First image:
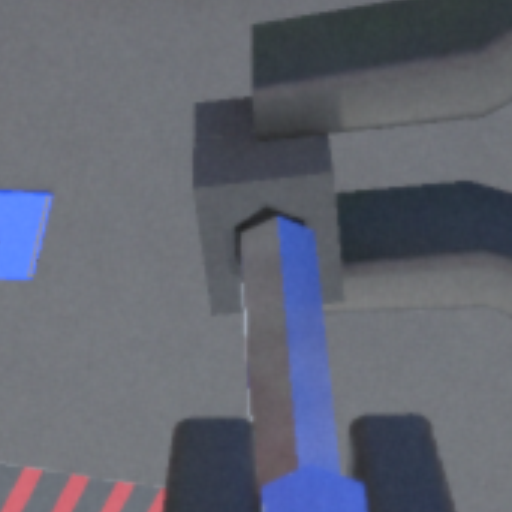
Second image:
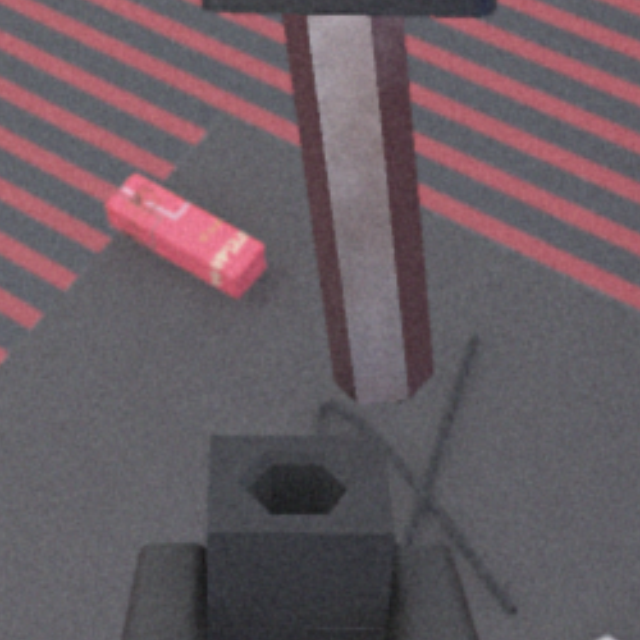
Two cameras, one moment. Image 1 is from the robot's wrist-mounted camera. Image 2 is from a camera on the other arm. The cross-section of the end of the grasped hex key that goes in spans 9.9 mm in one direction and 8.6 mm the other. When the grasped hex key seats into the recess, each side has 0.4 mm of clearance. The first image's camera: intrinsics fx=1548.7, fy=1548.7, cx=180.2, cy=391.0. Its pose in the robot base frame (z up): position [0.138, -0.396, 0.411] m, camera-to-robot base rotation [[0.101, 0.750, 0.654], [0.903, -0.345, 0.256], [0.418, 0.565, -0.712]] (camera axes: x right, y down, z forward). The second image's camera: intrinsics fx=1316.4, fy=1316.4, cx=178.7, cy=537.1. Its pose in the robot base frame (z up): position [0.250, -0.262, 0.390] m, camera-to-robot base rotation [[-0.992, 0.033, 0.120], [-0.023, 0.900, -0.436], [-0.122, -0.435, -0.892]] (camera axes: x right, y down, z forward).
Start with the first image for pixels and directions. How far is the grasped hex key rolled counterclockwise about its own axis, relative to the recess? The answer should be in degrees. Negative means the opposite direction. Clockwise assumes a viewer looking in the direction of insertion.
-6
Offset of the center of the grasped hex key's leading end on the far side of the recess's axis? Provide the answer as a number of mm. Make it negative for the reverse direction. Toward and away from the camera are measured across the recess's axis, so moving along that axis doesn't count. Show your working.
The first image: tip at (276, 245), recess at (270, 246)
The second image: tip at (384, 383), recess at (298, 481)
Let g be the gap along the axis, d the offset away from the first image's camera, and s the offset to the right in the first image
s ≈ 0.8 mm
In the first image it looks -0.1 mm out along the axis: 0.52 g + 0.85 d = -0.1
In the second image it looks 10.1 mm out along the axis: 0.8 g - 0.01 d - 0.59 s = 10.1
Solving: g = 13.1 mm, d = -8.1 mm
Final answer: -8.1
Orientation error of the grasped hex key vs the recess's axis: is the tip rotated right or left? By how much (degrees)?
Left, 1 degree
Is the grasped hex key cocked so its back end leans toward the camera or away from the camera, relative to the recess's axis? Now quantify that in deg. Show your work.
Tip at (276, 245)
30 mm back along its center line: (292, 435)
If it were straight, that would be at (286, 399)
The difference has a component of 38.7 px away from the camera
At about 7.68 px/mm, that's 38.7 / 7.68 = 5.0 mm
Its back end leans asin(5.0 / 30) = 10° that way, so its tip points toward the camera
Final answer: Away, 10 degrees
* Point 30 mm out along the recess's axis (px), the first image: (278, 387)
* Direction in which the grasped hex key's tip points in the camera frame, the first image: [-0.01, -0.72, 0.69]
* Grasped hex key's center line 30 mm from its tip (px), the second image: (350, 89)
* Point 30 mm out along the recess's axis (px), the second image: (308, 221)
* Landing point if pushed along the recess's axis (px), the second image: (375, 488)
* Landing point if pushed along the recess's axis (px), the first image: (273, 190)
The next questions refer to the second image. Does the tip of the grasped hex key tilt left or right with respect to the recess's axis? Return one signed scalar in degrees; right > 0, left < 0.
10
